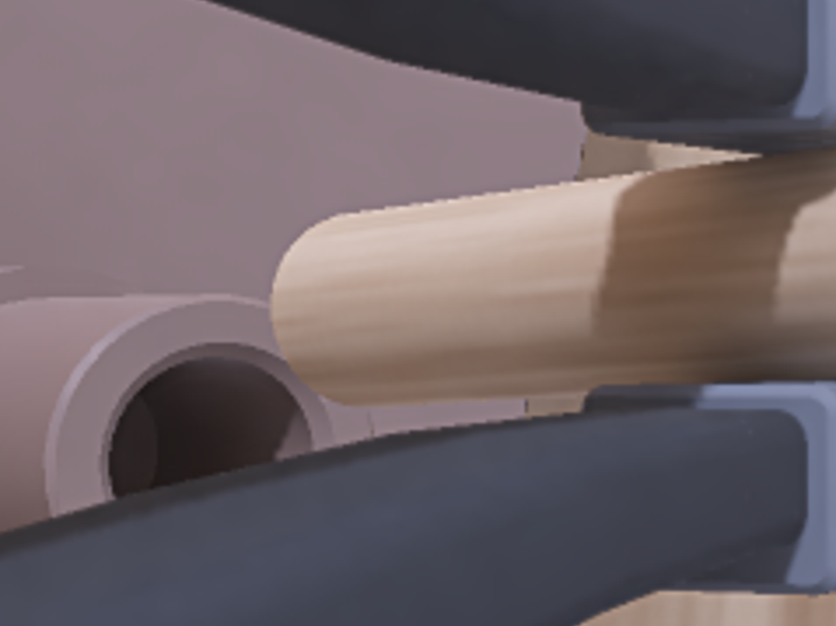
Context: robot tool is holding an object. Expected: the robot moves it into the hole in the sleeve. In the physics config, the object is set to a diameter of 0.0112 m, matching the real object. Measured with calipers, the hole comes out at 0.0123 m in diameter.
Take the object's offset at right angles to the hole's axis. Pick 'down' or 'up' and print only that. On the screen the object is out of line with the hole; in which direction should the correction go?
down
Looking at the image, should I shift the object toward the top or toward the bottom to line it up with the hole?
Shift it toward the bottom of the image.
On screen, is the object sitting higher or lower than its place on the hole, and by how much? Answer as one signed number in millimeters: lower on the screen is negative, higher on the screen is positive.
+8.9 mm
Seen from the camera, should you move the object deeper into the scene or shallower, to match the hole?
Shallower
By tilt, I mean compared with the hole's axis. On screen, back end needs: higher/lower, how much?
Lower, 3°
